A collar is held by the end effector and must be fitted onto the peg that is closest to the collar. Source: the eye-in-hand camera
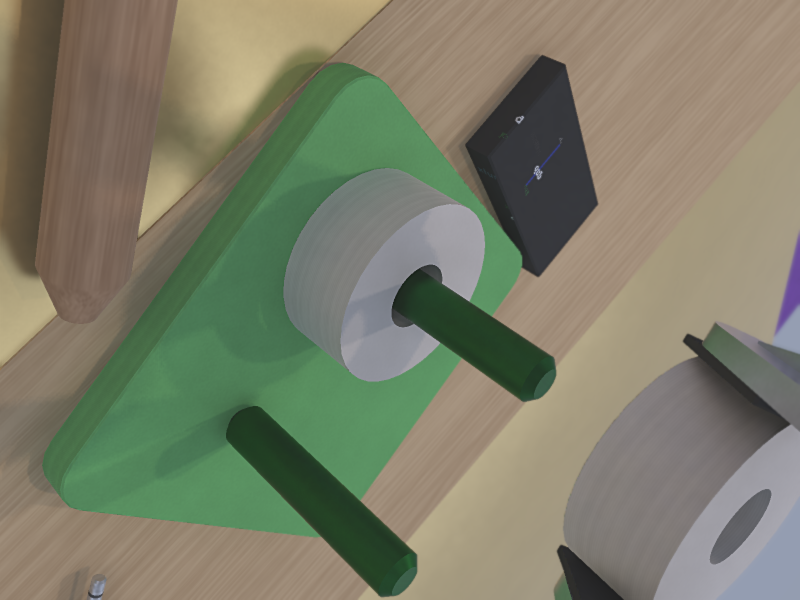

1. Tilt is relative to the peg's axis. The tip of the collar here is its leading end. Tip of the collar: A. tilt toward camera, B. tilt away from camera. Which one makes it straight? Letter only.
A

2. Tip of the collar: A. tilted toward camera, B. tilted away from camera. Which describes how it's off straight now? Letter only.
B

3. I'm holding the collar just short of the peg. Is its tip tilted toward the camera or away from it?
Away from the camera.

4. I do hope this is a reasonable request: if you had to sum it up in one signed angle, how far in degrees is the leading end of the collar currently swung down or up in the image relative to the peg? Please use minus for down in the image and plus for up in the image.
+2.6°

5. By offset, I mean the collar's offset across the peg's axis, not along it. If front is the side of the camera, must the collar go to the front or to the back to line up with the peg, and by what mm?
To the front, 4.0 mm.

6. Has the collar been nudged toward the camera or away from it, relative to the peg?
Away from it
